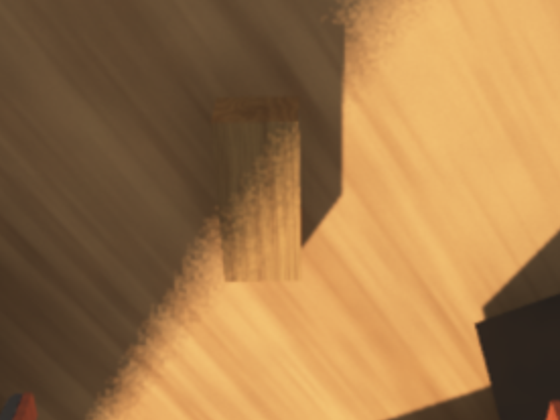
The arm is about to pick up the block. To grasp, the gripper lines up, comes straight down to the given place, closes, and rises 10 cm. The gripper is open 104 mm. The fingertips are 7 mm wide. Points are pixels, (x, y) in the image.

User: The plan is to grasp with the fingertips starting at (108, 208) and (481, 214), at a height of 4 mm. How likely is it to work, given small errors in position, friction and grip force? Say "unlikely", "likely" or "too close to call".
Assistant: likely
